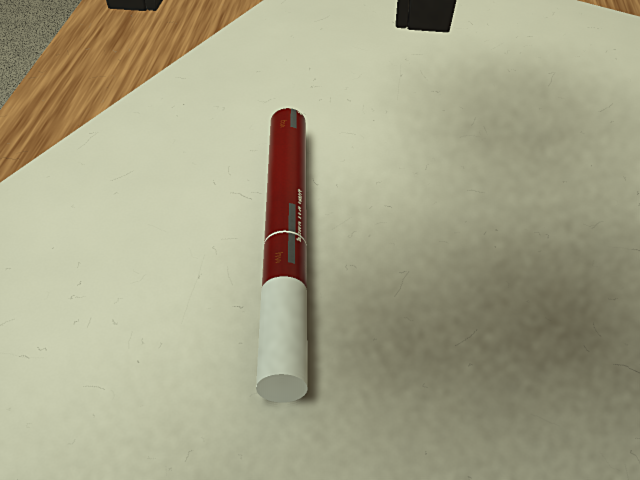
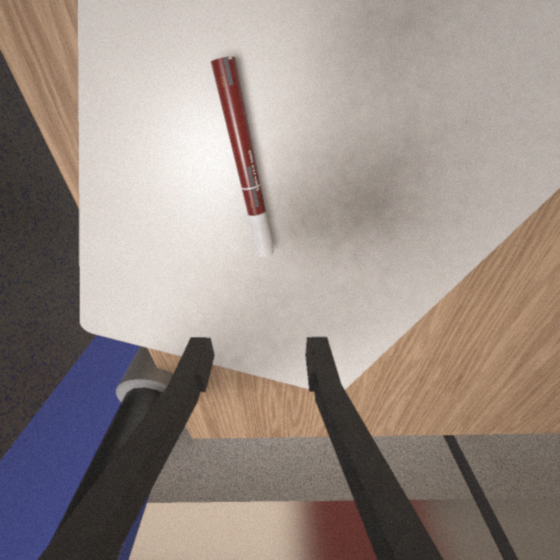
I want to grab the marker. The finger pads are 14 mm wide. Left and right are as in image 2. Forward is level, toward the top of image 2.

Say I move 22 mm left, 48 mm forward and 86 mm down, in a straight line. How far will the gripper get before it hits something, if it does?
All the way

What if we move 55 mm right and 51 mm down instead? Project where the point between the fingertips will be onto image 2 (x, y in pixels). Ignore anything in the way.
(344, 286)

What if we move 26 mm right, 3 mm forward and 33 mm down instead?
(304, 300)
